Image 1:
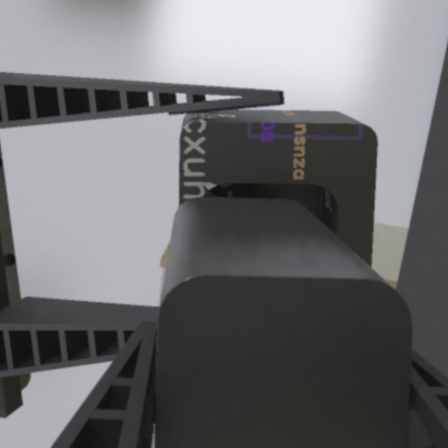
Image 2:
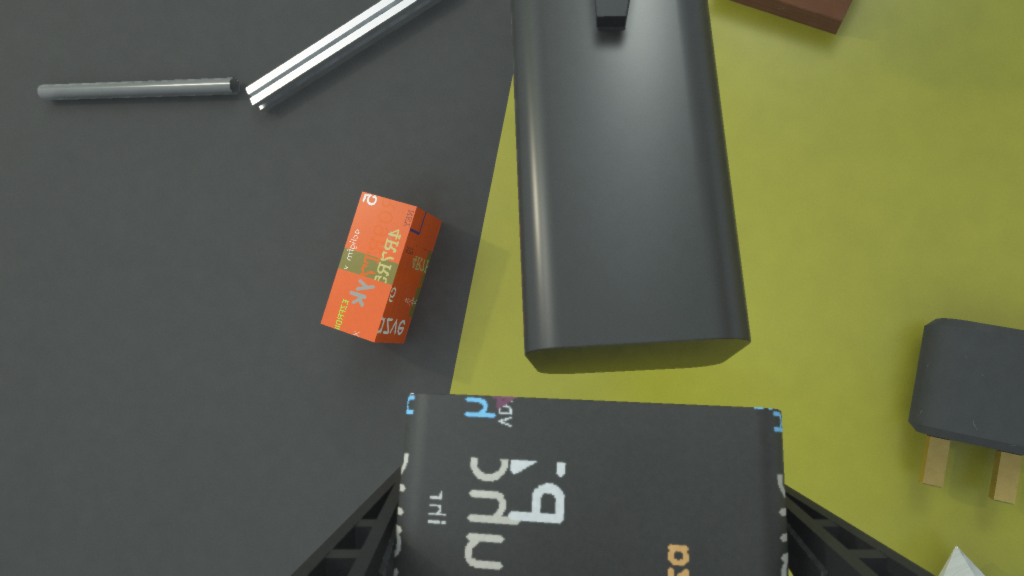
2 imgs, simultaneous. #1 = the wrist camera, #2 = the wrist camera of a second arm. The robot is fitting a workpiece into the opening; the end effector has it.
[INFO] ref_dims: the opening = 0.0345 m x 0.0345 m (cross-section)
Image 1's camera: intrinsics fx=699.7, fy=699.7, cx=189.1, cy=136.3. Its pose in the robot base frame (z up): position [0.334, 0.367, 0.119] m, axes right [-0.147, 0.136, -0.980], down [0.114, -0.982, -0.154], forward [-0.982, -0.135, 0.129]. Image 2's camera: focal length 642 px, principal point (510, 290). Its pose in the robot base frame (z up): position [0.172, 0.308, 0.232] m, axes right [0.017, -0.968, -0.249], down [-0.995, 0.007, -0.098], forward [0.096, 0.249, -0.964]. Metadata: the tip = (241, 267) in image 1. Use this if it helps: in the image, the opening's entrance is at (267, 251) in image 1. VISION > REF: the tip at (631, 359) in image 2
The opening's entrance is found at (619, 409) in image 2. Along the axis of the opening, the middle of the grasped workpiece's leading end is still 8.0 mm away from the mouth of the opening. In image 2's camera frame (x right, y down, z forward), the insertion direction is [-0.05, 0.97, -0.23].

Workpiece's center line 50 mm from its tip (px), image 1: (262, 336)
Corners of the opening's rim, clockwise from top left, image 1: (200, 182), (339, 184), (333, 318), (197, 315)
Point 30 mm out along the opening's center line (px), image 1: (281, 293)
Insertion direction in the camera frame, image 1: [0.01, -0.13, 0.99]
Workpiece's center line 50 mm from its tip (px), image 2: (610, 89)
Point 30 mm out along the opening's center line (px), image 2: (621, 244)
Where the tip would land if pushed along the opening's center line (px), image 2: (631, 408)
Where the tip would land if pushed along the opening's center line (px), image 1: (239, 257)

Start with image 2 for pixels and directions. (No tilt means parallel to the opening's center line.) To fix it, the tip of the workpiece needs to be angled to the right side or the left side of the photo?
It needs to be angled to the left side.

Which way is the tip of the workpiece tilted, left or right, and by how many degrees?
Right, 5 degrees

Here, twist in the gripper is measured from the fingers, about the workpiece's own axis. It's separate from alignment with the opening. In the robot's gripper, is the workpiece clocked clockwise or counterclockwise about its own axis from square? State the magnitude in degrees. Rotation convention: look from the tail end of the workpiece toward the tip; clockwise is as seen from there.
0 degrees

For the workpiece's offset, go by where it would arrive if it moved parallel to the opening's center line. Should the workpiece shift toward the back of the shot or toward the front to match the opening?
Toward the back

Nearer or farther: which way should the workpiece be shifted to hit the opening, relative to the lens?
Farther

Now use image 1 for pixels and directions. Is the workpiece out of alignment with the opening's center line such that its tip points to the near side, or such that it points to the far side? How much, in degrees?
Far side, 5 degrees

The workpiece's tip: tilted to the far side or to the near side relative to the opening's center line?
Far side
